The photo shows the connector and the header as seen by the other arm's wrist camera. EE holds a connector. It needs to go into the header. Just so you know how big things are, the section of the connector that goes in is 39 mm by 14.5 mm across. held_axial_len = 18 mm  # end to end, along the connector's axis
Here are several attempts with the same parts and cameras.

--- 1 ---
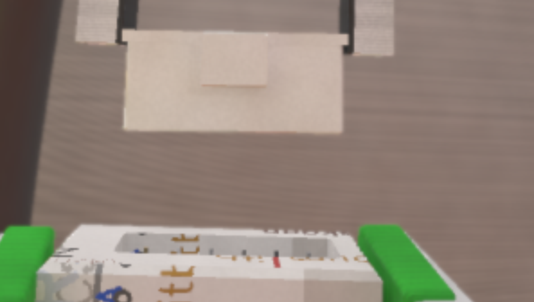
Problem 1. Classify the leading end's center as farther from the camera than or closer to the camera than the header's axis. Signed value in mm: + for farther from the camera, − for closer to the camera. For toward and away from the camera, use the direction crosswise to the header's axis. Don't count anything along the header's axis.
0.0
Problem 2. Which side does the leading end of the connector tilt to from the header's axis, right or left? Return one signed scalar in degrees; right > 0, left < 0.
1.4
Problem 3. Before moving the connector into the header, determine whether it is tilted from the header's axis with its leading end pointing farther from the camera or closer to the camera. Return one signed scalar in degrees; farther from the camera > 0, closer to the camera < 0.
1.5
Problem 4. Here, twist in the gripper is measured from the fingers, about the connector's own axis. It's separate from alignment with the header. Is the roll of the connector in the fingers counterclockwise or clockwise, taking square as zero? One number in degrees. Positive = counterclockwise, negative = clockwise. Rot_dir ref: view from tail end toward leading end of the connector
0.0
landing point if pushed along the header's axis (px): (228, 244)

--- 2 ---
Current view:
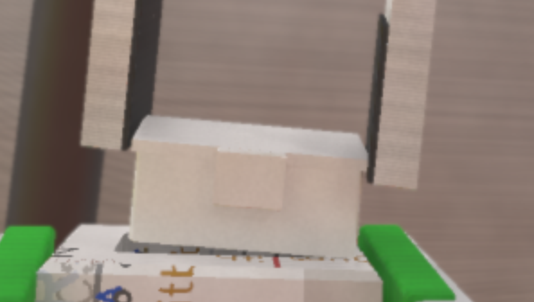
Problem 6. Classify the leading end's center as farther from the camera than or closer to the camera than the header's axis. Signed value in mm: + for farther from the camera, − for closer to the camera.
-1.4
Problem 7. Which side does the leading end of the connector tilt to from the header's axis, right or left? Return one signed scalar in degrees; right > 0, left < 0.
-2.9
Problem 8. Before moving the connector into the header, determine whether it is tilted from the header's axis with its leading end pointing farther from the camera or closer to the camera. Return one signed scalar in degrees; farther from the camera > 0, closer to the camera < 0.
11.3
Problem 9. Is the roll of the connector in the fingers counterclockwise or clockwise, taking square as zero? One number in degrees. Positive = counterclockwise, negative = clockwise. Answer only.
7.7
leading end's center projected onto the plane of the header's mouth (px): (241, 247)

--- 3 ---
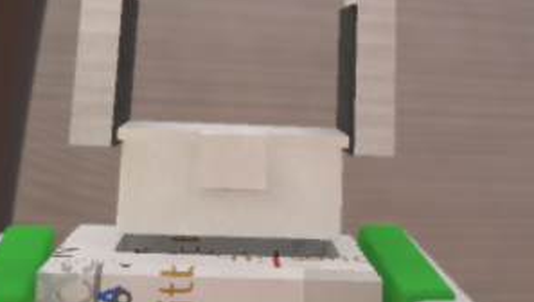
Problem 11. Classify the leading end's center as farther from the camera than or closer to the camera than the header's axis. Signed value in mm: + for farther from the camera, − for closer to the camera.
0.0
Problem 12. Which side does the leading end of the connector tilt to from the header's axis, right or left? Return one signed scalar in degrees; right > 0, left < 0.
0.0
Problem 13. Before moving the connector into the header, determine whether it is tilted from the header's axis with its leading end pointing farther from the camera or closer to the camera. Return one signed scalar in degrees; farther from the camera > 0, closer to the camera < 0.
0.0
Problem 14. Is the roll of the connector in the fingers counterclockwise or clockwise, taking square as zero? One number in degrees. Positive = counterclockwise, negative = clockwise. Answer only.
0.0
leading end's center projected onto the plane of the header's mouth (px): (228, 244)
